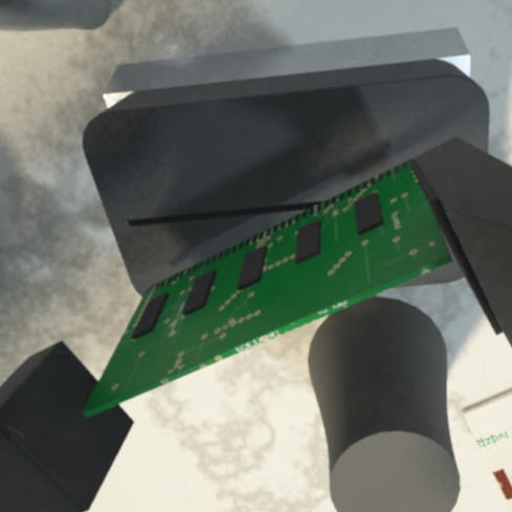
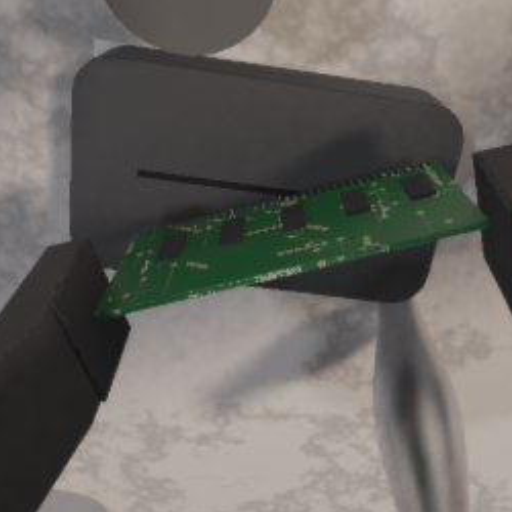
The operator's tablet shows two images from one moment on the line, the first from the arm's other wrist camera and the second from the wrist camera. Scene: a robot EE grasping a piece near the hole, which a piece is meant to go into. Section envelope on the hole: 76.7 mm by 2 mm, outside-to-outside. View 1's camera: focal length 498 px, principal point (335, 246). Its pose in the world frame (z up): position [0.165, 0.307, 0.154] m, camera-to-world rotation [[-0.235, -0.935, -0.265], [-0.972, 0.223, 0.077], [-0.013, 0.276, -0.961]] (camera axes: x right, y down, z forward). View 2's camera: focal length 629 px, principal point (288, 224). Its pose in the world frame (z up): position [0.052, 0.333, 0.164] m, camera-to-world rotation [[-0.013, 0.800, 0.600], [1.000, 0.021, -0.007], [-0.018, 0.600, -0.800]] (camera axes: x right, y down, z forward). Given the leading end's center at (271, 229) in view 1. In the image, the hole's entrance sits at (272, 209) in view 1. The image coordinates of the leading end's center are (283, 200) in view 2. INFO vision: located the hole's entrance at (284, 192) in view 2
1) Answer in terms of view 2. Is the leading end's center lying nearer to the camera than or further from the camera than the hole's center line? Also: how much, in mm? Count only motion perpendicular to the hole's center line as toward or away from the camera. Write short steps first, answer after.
View 2: leading end at (283, 200), hole at (284, 192)
View 1: leading end at (271, 229), hole at (272, 209)
Let g be the gap along the axis, d the offset away from view 2's camera, and s the offset to the right in view 2
s ≈ -0.3 mm
In view 2 it looks 1.8 mm out along the axis: 0.35 g + 0.94 d = 1.8
In view 1 it looks 4.9 mm out along the axis: 0.44 g - 0.77 d + 0.46 s = 4.9
Solving: g = 9.0 mm, d = -1.4 mm
Answer: 1.4 mm nearer

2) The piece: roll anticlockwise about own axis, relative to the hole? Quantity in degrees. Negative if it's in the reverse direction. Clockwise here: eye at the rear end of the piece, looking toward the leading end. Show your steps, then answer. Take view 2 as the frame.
Across its leading end, its midline runs from (142, 234) to (428, 164)
Matched to the hole, that would run from (135, 180) to (426, 218)
So it's rolled about 23° anticlockwise
Answer: 23

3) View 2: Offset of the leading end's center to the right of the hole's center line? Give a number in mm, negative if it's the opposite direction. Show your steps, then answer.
Leading end at (283, 200), hole at (284, 192)
Gap along the axis ≈ 8.9 mm
Pushed straight in, it lands at (283, 187)
Its miss has a component of 1.1 px to the left
Scale that way ≈ 3.83 px/mm
Offset = 1.1 / 3.83 = 0.3 mm
Answer: -0.3

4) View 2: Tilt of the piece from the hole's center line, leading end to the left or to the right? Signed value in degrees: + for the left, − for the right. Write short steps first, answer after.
Leading end at (283, 200)
30 mm back along its center line: (286, 248)
If it were straight, that would be at (285, 252)
The difference has a component of 1.9 px to the right
At about 4.91 px/mm, that's 1.9 / 4.91 = 0.4 mm
Its rear end leans asin(0.4 / 30) = 1° that way, so its leading end points to the left
Answer: 1

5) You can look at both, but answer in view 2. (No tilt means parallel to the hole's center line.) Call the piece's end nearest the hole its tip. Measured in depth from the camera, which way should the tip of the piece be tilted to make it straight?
Toward the camera
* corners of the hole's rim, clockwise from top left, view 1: (131, 219), (414, 191), (414, 199), (134, 226)
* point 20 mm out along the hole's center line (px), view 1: (263, 247)
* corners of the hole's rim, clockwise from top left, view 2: (142, 169), (423, 208), (421, 214), (141, 177)
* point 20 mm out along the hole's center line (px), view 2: (285, 222)
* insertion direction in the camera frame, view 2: [-0.02, -0.39, 0.92]
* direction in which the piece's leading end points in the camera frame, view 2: [-0.03, -0.36, 0.93]
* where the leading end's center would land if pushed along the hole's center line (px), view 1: (275, 213)
